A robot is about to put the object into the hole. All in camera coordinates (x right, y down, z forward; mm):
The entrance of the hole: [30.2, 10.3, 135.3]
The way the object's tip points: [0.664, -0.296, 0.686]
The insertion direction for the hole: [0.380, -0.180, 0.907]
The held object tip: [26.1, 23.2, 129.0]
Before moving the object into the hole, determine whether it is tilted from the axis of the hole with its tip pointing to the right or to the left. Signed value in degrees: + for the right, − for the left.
20
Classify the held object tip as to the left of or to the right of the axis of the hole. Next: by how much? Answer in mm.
0.5 mm left
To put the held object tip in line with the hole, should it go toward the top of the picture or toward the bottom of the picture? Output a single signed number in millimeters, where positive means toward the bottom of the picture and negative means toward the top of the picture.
-11.5
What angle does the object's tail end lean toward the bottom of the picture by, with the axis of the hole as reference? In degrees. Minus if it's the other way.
9
